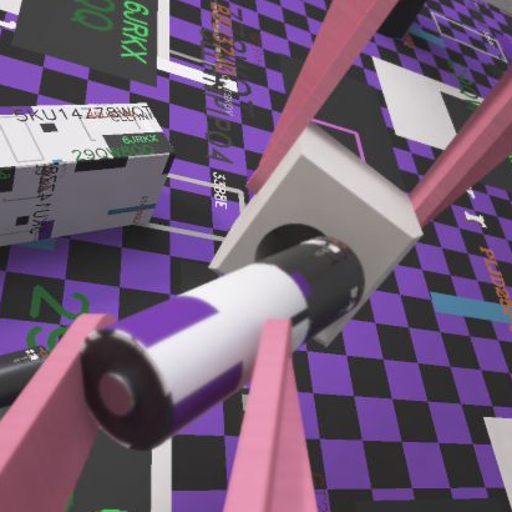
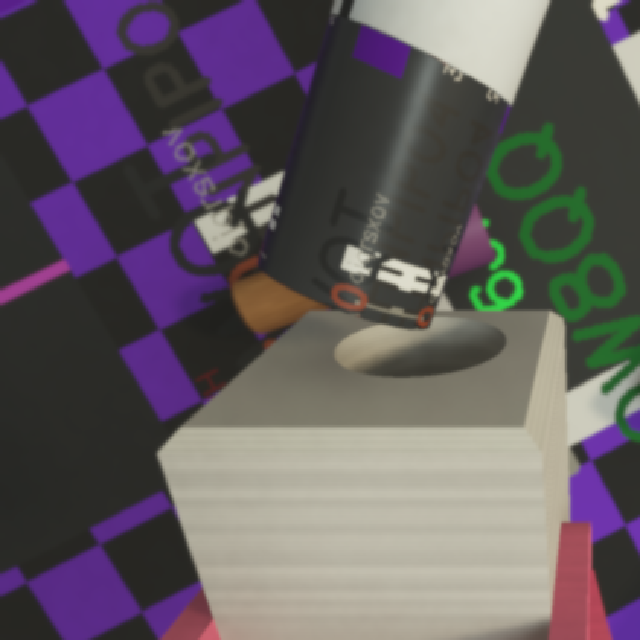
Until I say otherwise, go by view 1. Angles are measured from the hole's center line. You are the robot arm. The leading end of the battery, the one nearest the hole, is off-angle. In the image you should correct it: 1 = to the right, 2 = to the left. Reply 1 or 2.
2
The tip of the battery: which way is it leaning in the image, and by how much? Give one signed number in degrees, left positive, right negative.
-27°
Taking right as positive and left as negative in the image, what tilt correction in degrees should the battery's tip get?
-27°
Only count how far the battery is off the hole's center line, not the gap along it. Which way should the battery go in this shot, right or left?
It should go left.
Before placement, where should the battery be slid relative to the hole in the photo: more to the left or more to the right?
It should be slid more to the left.
